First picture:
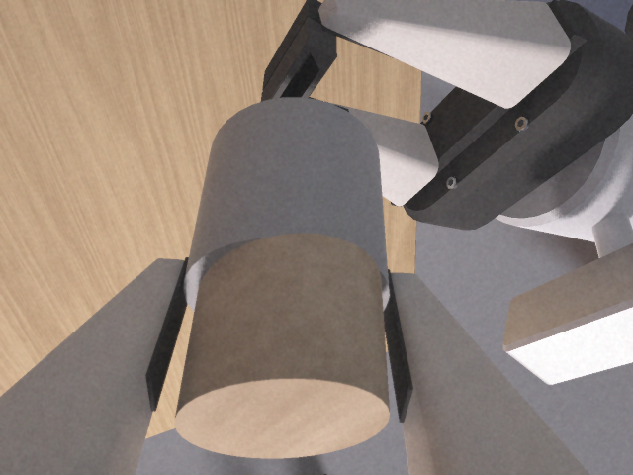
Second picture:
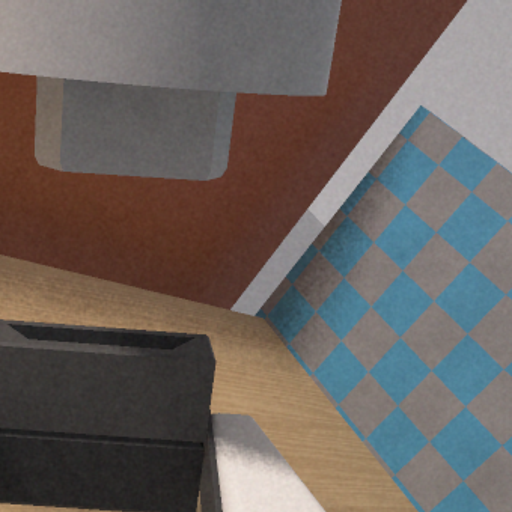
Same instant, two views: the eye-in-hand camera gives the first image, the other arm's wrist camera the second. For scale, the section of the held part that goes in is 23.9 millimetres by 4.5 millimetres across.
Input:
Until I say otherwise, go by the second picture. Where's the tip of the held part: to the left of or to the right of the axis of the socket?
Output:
Right
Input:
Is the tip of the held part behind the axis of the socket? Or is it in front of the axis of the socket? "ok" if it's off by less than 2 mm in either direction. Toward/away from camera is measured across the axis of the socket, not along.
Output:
ok
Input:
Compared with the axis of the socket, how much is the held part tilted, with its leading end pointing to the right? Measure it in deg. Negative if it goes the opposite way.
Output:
0
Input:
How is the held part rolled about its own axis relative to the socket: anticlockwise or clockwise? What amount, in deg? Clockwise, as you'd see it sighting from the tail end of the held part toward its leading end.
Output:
5° anticlockwise
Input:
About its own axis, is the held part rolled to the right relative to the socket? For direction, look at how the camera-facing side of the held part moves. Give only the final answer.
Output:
Yes
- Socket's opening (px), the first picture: (295, 89)
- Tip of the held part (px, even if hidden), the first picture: (296, 136)
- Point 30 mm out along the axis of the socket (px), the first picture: (290, 166)
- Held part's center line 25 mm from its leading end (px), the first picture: (291, 212)
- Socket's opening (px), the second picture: (100, 337)
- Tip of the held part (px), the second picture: (133, 173)
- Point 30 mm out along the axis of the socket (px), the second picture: (118, 96)
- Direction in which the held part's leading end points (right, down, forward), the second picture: [-0.08, 0.93, 0.37]
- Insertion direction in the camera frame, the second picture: [-0.08, 0.93, 0.37]
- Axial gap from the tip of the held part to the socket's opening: 21.4 mm
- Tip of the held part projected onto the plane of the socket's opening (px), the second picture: (119, 339)
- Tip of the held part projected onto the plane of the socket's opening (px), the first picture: (299, 83)
